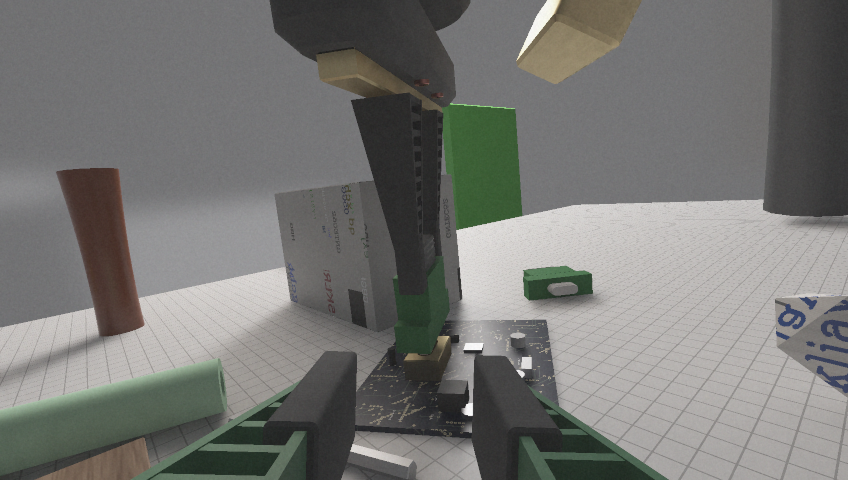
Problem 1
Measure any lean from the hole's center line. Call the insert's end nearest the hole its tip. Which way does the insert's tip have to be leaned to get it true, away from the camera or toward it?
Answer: Toward
